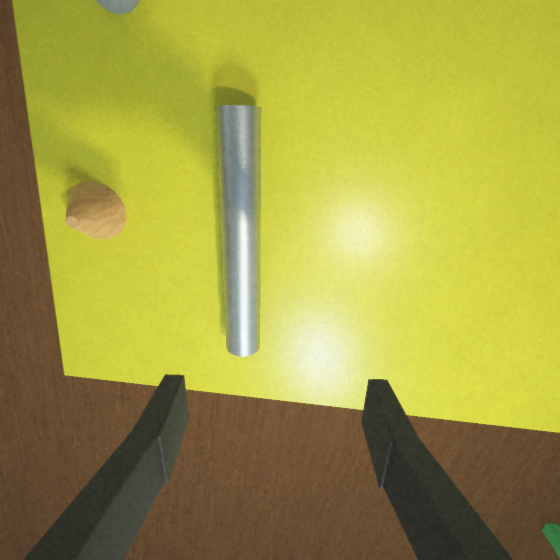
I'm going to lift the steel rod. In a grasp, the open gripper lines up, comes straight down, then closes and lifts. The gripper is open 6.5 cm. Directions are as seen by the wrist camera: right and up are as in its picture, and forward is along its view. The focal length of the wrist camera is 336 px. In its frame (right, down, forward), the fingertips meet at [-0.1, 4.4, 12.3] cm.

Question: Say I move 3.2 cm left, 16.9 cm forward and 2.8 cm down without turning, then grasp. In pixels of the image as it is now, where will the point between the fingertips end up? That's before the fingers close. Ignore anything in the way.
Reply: [242, 362]

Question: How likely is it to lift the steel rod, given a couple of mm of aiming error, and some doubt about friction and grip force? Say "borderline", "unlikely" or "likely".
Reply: unlikely
